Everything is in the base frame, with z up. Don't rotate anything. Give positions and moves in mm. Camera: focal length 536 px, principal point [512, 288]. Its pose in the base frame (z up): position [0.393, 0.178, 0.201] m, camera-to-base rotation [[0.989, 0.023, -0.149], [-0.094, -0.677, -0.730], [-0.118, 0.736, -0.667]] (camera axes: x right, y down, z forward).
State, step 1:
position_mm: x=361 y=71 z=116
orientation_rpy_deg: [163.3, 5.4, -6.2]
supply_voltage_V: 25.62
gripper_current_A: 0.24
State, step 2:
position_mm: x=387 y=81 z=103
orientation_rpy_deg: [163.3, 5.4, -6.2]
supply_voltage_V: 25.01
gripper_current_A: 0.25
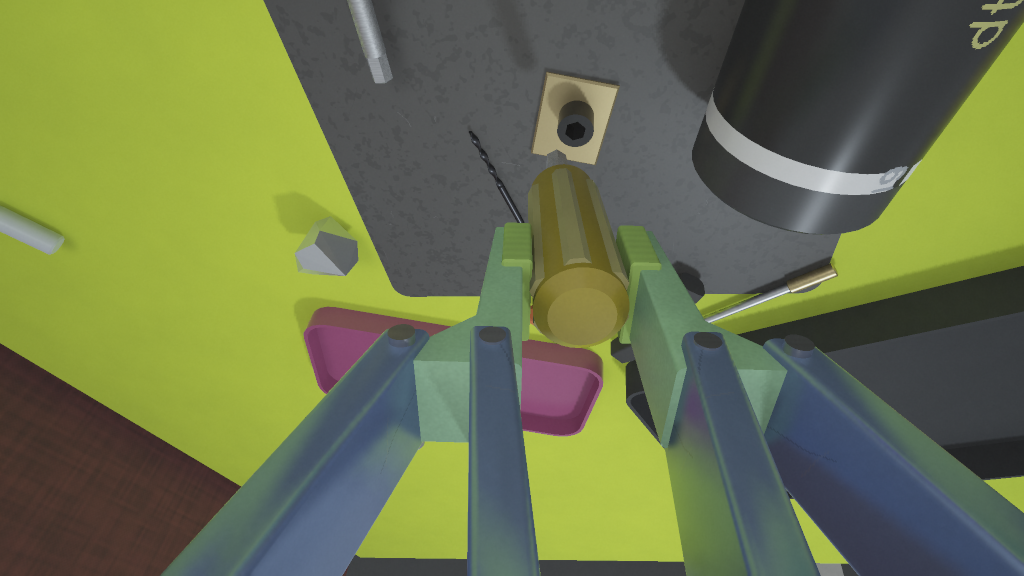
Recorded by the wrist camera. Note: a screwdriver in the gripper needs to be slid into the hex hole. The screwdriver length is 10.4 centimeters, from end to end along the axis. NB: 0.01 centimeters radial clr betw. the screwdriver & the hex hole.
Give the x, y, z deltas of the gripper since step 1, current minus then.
x=26 y=10 z=-13

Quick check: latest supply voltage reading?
25.01 V
